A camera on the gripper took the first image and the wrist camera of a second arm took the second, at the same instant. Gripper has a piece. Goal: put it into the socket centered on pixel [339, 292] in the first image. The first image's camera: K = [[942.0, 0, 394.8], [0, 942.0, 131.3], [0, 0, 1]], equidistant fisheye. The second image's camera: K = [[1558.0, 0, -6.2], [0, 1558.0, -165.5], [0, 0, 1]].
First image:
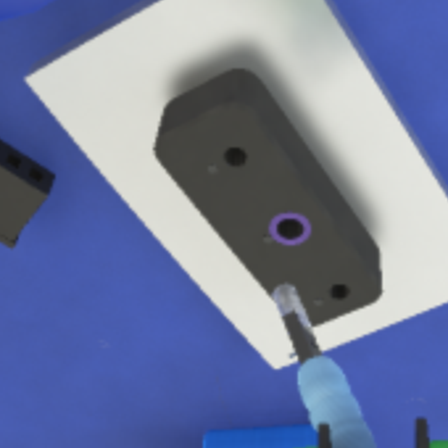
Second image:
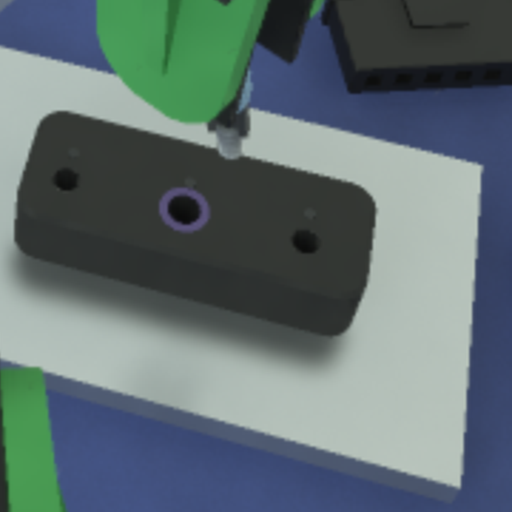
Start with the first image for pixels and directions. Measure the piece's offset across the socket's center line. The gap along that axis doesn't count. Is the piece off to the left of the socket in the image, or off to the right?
It's off to the left.

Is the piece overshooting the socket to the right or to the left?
left

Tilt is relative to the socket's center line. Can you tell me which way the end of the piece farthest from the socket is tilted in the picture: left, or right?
Right

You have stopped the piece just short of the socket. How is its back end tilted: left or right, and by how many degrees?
Right, 17°

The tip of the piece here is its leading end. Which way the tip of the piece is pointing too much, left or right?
It points too much to the left.

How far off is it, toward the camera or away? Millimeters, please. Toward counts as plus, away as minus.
+23.4 mm

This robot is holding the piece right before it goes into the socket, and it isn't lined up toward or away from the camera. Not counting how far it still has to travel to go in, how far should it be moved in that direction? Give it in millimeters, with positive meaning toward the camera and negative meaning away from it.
-23.4 mm

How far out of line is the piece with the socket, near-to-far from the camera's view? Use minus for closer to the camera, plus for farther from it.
-23.4 mm
